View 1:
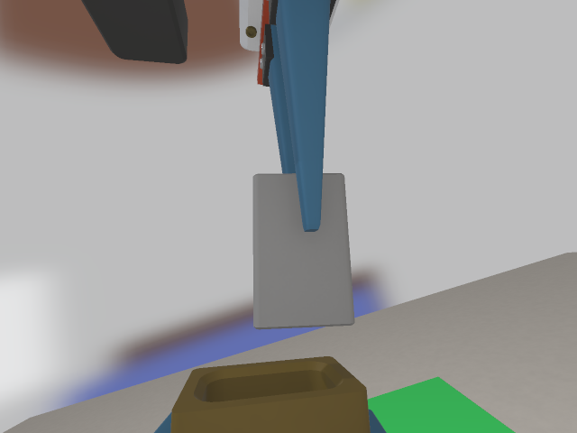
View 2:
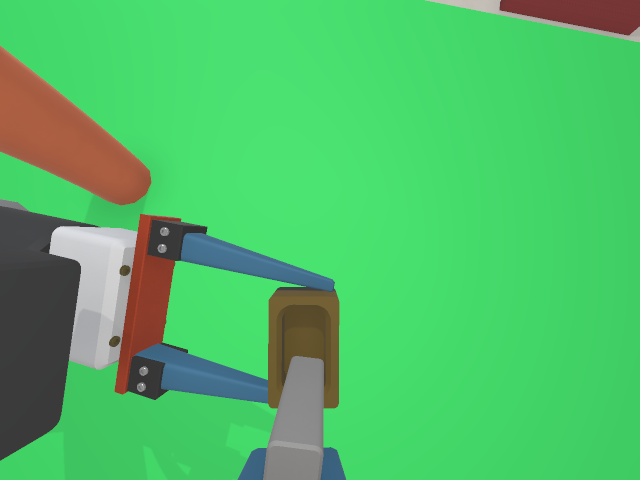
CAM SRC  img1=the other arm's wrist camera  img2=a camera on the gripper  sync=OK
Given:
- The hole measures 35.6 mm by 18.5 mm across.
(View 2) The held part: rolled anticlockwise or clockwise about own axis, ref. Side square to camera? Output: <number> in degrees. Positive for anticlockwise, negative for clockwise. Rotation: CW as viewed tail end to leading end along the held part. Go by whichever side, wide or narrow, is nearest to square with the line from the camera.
1
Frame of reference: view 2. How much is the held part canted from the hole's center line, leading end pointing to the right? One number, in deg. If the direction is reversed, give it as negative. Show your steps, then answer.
Leading end at (303, 396)
30 mm back along its center line: (295, 457)
If it were straight, that would be at (298, 457)
The difference has a component of 3.0 px to the left
At about 3.78 px/mm, that's 3.0 / 3.78 = 0.8 mm
Its tail end leans asin(0.8 / 30) = 2° that way, so its leading end points to the right
So: 2
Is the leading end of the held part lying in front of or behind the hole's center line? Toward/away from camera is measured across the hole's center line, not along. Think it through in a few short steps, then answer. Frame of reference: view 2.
View 2: leading end at (303, 396), hole at (303, 352)
View 1: leading end at (303, 323), hole at (269, 378)
Let g be the gap along the axis, d the offset away from view 2's camera, and s the offset to the right in view 2
s ≈ 1.6 mm
In view 2 it looks 14.7 mm out along the axis: 0.37 g + 0.93 d - 0.02 s = 14.7
In view 1 it looks 13.5 mm out along the axis: 0.95 g + 0.33 s = 13.5
Solving: g = 13.7 mm, d = 10.4 mm
So: behind
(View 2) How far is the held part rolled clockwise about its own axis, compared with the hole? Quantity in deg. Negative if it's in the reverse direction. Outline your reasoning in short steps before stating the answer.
Across its leading end, its midline runs from (288, 394) to (318, 398)
Matched to the hole, that would run from (288, 395) to (318, 396)
So it's rolled about 7° clockwise
So: 7
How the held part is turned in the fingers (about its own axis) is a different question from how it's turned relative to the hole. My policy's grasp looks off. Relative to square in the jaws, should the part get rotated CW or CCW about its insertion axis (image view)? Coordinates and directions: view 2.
CCW
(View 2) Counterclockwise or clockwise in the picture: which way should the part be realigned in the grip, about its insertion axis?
counterclockwise
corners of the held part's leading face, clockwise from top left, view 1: (257, 321), (343, 318), (353, 325), (255, 329)
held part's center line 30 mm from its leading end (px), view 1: (299, 225)
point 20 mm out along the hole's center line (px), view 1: (268, 304)
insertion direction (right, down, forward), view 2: [-0.01, -0.01, 1.00]
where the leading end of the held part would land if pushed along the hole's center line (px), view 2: (305, 378)
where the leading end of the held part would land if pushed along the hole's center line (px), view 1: (305, 373)
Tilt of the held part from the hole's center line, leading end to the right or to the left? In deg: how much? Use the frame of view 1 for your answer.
0 degrees
